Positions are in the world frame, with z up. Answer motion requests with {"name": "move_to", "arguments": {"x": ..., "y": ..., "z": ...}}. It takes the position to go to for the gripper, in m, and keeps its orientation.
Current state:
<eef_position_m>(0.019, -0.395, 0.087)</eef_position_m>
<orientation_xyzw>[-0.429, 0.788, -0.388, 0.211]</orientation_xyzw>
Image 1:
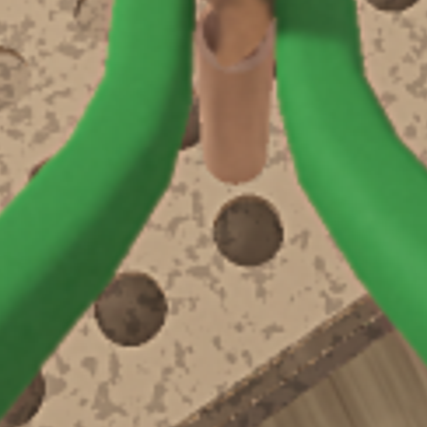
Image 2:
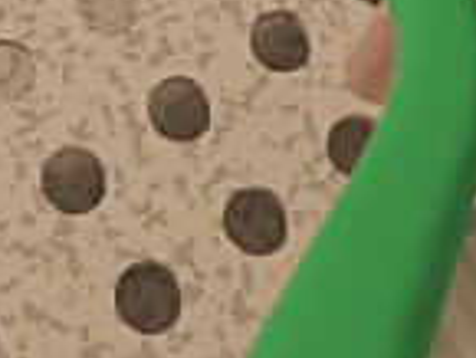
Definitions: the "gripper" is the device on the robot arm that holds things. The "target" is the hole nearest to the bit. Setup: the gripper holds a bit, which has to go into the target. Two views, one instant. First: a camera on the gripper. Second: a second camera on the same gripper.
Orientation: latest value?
[-0.429, 0.788, -0.388, 0.211]
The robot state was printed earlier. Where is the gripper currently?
(0.019, -0.395, 0.087)
